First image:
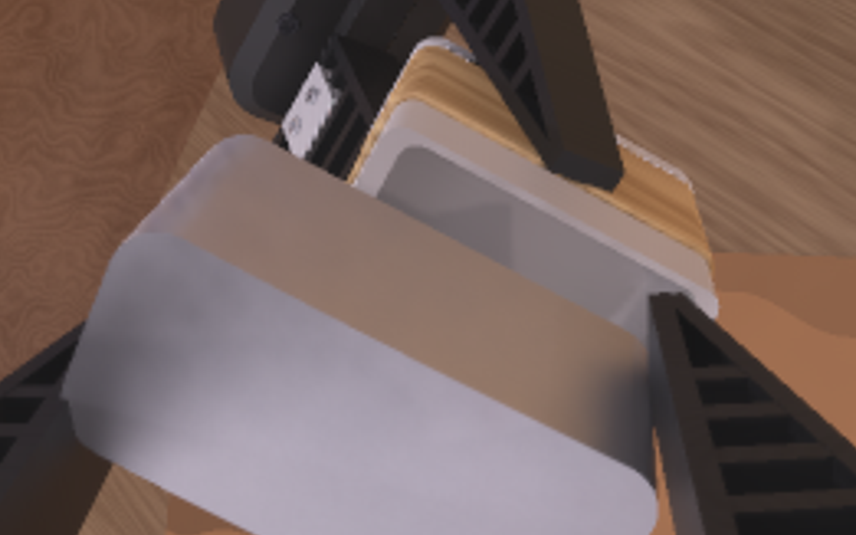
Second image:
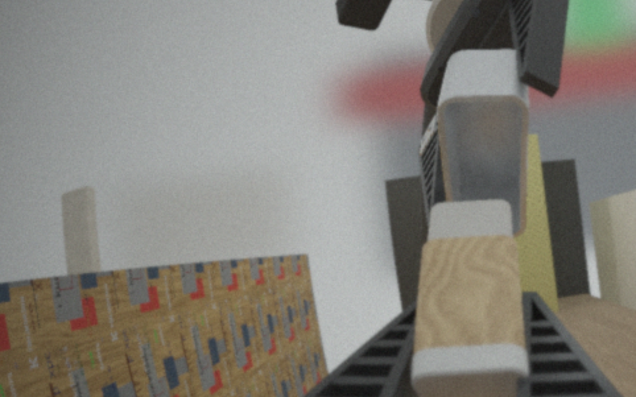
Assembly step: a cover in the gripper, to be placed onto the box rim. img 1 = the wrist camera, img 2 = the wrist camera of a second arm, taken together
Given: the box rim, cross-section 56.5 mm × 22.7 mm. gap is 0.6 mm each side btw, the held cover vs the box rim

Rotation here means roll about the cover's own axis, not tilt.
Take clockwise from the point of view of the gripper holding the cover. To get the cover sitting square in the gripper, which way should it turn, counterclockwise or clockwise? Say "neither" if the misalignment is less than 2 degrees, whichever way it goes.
counterclockwise

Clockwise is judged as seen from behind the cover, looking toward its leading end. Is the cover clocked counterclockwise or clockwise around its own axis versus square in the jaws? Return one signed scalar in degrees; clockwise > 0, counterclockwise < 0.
30

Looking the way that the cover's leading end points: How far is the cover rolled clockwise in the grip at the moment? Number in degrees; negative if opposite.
30

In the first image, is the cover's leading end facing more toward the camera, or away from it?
away

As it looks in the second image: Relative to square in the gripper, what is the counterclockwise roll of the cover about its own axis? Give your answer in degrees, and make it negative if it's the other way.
30
